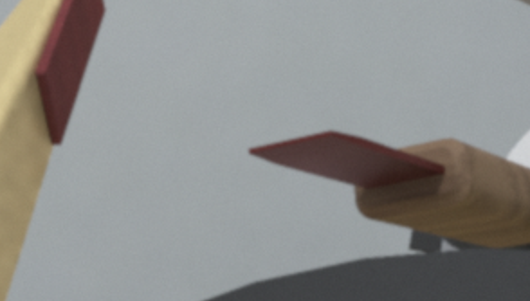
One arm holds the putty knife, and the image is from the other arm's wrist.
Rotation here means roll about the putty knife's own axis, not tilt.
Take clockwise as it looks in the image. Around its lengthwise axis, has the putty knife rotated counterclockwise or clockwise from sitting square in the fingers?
Counterclockwise
